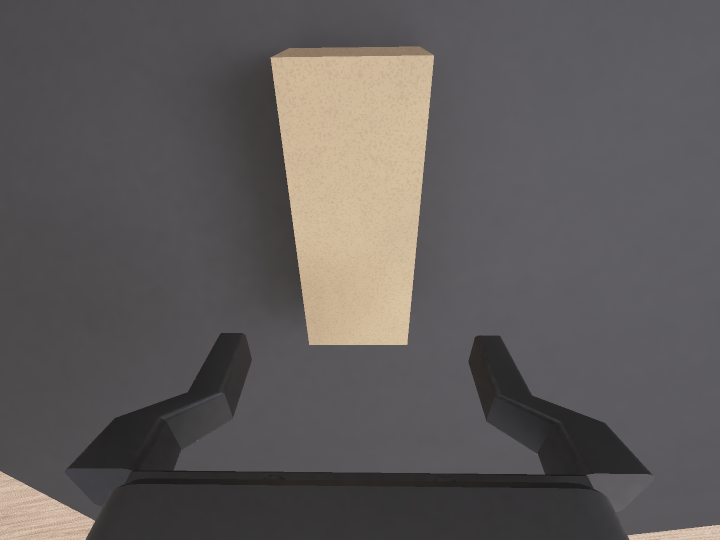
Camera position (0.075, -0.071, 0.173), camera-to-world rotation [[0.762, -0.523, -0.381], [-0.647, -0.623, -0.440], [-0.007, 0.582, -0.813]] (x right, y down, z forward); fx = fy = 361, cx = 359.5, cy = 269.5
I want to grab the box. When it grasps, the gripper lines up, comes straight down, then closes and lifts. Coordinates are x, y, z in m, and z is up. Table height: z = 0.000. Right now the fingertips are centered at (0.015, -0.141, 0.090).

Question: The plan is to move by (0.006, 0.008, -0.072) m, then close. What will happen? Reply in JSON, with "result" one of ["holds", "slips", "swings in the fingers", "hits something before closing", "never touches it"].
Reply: {"result": "holds"}

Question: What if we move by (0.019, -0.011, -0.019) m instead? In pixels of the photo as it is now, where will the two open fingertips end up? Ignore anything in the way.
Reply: (318, 302) and (519, 304)

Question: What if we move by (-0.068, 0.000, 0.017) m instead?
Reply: (119, 463) and (321, 465)
